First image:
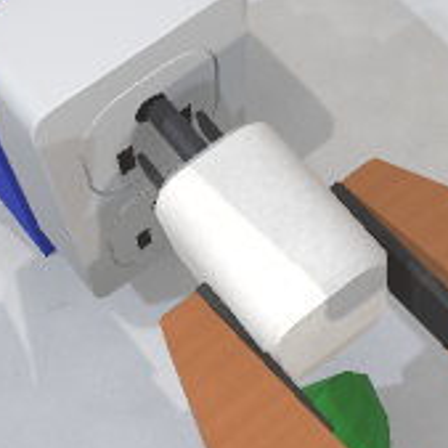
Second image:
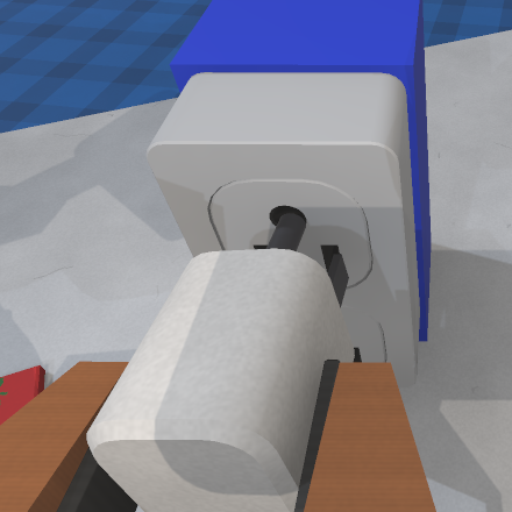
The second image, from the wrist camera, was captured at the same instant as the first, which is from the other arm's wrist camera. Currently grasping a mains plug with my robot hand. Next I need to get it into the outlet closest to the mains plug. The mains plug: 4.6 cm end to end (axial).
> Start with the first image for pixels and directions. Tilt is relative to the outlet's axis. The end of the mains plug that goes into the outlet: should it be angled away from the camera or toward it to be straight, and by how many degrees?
Toward the camera, 6.6°
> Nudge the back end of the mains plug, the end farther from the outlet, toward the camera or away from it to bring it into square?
Away from it
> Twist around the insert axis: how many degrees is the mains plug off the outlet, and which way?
6.7°, counterclockwise
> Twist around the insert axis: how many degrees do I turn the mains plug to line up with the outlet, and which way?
6.7°, clockwise
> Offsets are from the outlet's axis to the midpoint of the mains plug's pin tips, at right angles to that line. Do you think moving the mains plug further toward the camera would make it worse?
No
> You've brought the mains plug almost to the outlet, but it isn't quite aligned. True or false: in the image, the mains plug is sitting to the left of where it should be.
False
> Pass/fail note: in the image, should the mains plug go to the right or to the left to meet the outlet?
To the left
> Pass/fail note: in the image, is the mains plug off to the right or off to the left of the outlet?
Off to the right
